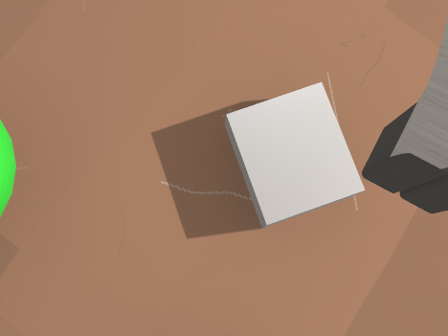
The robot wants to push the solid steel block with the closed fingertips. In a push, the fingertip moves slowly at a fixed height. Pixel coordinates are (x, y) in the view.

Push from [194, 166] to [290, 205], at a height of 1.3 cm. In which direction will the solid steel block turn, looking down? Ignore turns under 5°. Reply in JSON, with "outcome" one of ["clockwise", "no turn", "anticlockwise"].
{"outcome": "anticlockwise"}
